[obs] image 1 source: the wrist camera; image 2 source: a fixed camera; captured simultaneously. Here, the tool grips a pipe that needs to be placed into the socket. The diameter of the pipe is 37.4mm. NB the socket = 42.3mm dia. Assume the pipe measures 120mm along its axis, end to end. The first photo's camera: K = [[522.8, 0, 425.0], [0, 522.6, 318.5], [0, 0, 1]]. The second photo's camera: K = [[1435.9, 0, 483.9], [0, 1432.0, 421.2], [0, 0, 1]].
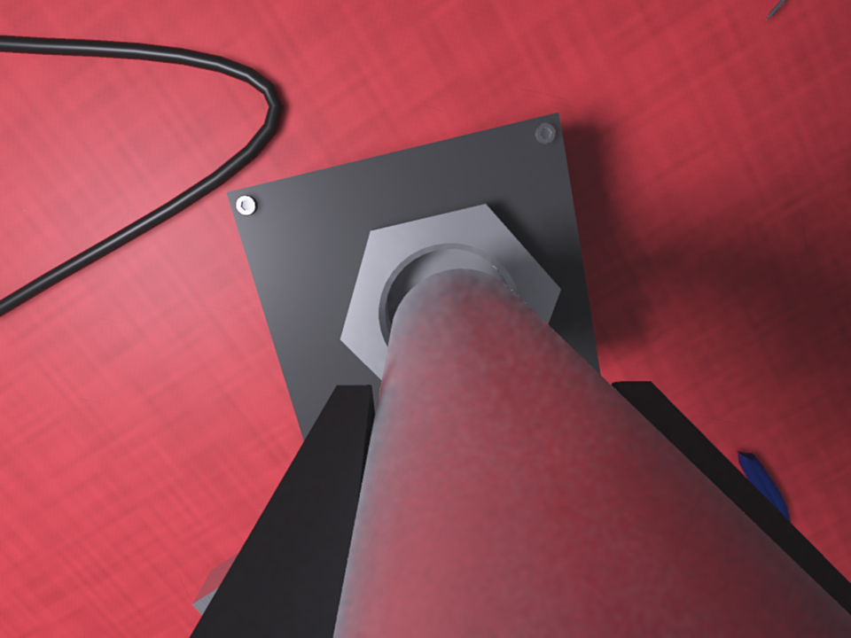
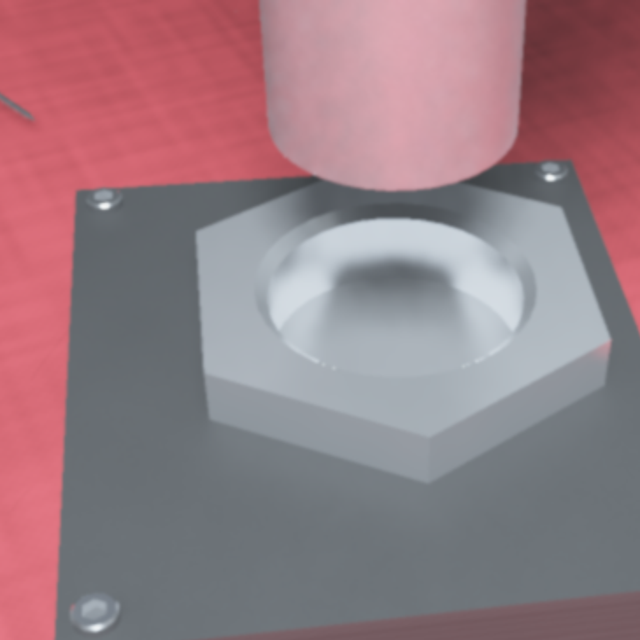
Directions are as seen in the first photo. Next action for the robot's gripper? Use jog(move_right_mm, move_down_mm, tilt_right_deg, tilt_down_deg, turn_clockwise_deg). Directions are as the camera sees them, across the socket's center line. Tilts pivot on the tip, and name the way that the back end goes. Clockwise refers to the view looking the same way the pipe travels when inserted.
jog(-1.0, 0.6, 0, 0, 0)
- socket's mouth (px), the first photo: [449, 314]
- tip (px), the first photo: [460, 337]
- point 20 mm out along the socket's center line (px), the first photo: [453, 330]
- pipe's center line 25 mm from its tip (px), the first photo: [469, 367]
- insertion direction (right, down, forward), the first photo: [-0.02, -0.23, 0.97]
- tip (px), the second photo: [393, 120]
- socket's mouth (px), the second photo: [396, 283]
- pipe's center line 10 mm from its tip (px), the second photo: [393, 60]
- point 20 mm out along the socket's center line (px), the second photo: [396, 181]
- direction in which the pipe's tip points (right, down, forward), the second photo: [-0.04, 0.73, 0.68]
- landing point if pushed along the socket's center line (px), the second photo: [393, 279]
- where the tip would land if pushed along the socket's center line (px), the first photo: [452, 312]
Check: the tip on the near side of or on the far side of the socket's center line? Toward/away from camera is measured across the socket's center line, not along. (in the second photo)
far side
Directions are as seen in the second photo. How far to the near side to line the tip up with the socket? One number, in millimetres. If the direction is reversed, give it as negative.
1
